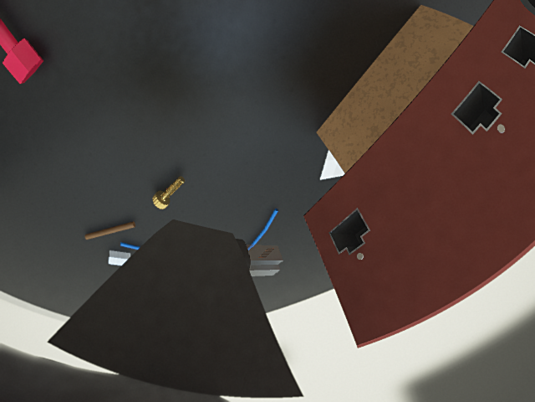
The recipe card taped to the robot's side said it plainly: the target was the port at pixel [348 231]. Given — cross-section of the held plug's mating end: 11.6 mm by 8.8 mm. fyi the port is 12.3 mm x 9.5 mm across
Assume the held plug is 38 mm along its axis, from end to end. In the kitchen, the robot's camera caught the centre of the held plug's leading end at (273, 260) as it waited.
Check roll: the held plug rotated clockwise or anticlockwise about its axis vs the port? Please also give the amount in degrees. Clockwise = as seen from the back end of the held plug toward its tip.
2° anticlockwise
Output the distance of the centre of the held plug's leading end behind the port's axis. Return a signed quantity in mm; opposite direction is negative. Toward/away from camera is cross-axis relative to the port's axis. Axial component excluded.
34.5
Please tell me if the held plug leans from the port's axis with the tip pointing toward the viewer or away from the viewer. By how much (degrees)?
0°
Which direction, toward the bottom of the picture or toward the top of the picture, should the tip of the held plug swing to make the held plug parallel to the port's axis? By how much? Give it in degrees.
0°
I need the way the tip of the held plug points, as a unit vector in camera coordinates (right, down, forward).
[0.81, 0.15, 0.57]
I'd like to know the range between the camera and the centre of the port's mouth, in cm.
7.2 cm
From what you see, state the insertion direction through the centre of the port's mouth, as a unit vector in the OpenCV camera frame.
[0.81, 0.15, 0.57]
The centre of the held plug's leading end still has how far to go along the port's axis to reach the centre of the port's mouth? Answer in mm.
2.1 mm
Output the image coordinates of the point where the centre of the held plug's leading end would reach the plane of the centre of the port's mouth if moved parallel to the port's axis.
(277, 260)
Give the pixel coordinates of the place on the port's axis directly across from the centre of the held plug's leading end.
(344, 231)
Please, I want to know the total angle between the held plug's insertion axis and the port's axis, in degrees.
0
